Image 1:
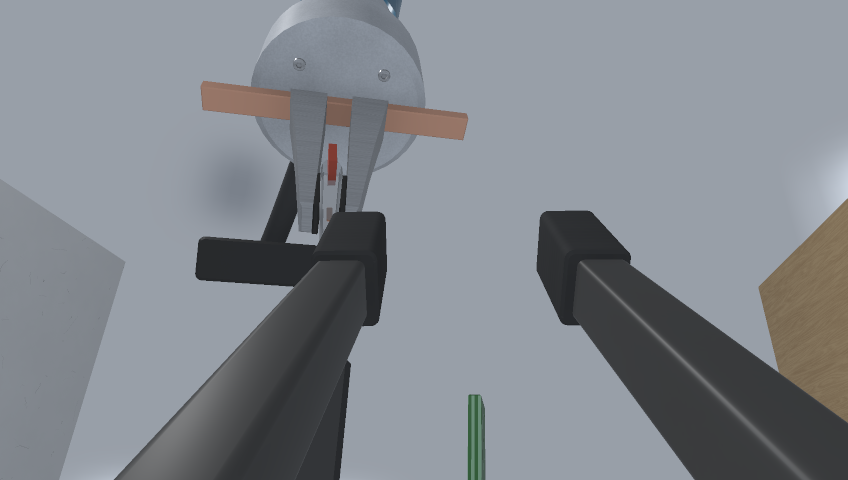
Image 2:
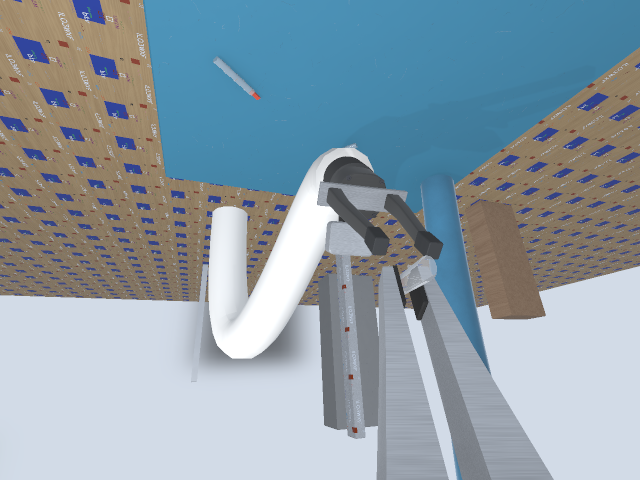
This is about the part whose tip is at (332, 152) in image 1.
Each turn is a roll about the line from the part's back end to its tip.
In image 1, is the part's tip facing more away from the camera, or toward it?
Toward

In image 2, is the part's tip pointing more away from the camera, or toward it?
Away
